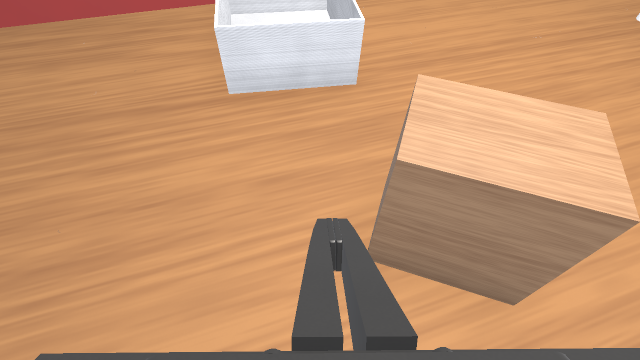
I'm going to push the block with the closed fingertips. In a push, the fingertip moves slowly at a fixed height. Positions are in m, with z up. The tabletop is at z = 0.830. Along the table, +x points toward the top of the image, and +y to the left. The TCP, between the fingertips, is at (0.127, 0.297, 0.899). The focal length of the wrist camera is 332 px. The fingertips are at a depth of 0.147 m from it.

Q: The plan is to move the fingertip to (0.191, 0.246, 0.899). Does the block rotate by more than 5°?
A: Yes.

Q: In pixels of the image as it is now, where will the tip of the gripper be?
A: (418, 133)
